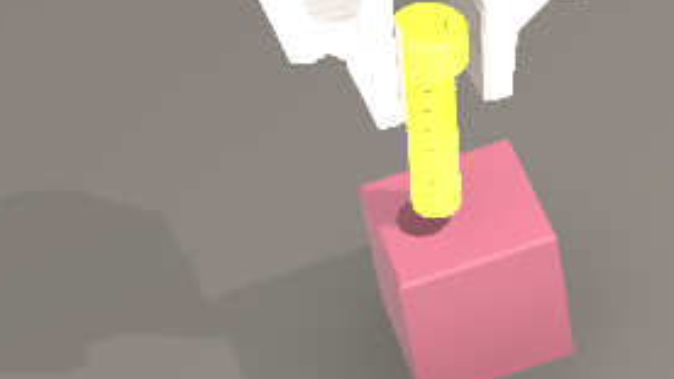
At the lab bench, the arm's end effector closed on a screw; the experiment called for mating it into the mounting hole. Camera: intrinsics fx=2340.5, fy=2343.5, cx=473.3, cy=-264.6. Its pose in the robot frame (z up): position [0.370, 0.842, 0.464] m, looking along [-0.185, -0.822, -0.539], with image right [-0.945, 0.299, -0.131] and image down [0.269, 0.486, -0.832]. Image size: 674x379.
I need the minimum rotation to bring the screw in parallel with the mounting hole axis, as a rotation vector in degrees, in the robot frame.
[-1, 6, 0]
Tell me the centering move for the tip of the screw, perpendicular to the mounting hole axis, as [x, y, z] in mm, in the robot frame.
[3.8, 0.7, 0.0]
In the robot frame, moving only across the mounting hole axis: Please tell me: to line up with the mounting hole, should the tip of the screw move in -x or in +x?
+x
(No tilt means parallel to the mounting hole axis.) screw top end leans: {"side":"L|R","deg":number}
{"side":"R","deg":5.8}
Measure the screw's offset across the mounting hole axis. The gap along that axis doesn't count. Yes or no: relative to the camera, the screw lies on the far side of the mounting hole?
Yes
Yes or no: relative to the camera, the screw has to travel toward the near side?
Yes
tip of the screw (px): (436, 202)
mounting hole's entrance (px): (423, 216)
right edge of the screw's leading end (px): (460, 199)
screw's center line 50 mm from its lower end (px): (426, 34)
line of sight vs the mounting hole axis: 46.2 degrees
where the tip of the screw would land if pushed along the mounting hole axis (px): (437, 209)
